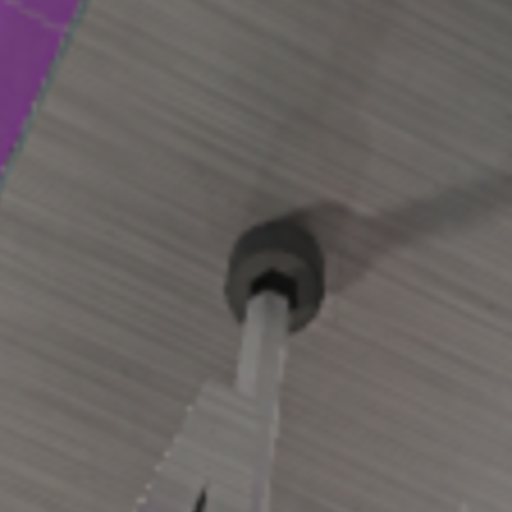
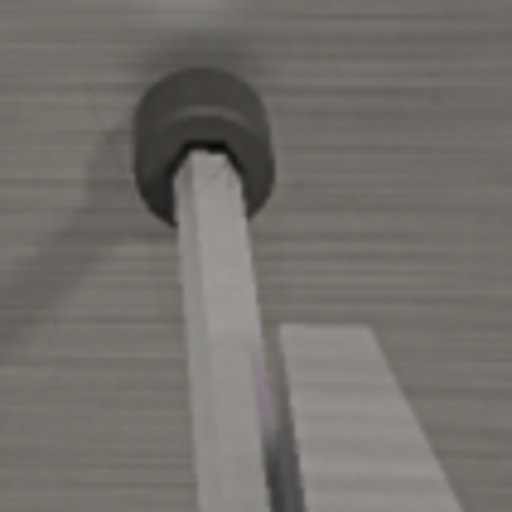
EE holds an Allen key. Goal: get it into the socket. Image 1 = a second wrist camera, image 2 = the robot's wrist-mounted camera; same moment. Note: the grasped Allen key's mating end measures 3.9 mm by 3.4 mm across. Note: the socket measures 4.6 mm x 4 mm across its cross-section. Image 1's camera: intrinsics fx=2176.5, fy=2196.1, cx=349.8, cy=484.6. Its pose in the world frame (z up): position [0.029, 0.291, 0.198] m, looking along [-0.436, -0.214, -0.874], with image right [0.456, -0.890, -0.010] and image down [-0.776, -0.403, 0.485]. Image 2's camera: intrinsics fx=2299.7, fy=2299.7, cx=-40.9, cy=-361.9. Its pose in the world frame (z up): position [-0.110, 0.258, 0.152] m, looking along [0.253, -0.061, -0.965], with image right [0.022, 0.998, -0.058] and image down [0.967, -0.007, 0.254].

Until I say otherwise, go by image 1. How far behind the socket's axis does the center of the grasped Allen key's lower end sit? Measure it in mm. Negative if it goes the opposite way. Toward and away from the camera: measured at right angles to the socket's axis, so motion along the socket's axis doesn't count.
0.7
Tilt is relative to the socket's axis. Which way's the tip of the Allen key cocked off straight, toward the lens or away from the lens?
Toward
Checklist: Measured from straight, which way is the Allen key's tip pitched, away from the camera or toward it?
The tip is pitched 2° toward the camera.
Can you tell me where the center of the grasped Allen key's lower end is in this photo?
[269, 309]
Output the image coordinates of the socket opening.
[274, 293]
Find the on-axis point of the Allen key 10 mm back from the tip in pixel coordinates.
[261, 364]
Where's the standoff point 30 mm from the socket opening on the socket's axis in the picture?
[257, 459]
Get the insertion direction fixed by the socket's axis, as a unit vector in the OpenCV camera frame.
[0.01, -0.49, 0.87]
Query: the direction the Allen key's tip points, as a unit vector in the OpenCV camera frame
[0.03, -0.52, 0.85]
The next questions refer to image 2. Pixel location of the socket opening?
[204, 173]
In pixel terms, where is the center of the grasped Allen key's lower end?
[206, 178]
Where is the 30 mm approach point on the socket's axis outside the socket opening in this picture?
[233, 472]
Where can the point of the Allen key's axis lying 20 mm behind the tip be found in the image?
[225, 350]
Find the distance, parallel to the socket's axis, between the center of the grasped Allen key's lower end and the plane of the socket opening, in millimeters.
1.9 mm
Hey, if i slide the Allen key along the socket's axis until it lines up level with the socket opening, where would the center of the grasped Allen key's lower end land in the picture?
[205, 163]
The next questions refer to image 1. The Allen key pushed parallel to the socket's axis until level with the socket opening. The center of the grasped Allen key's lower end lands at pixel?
[270, 299]
